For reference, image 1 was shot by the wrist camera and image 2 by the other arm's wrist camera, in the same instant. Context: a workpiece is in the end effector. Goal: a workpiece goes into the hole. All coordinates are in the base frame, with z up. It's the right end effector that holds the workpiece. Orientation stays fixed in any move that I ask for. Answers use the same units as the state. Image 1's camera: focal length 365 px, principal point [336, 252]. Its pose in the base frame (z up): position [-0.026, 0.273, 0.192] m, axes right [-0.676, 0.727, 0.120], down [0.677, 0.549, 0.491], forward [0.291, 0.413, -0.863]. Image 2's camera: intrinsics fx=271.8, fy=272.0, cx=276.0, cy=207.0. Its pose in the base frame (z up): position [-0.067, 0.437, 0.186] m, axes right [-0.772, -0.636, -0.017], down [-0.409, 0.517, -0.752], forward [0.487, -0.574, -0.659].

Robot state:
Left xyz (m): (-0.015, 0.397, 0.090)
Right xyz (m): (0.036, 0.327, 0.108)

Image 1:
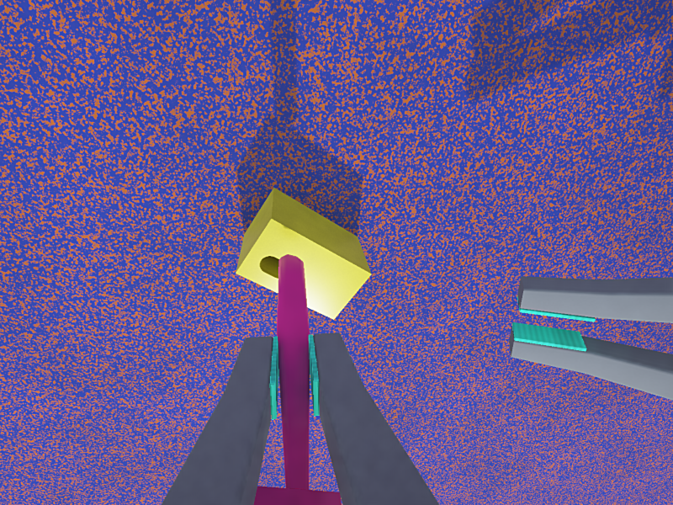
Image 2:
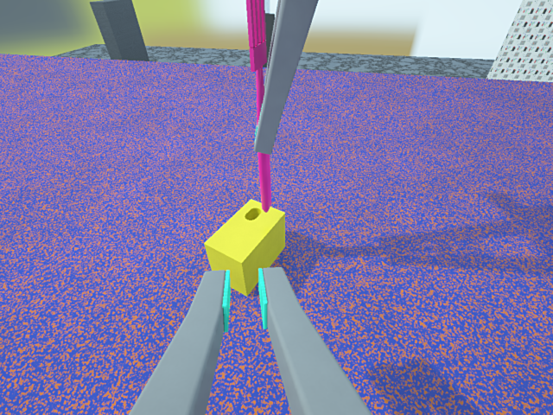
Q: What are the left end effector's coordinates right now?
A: (-0.015, 0.397, 0.090)
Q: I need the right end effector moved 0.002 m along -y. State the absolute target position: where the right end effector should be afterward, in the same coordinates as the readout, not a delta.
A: (0.036, 0.325, 0.108)
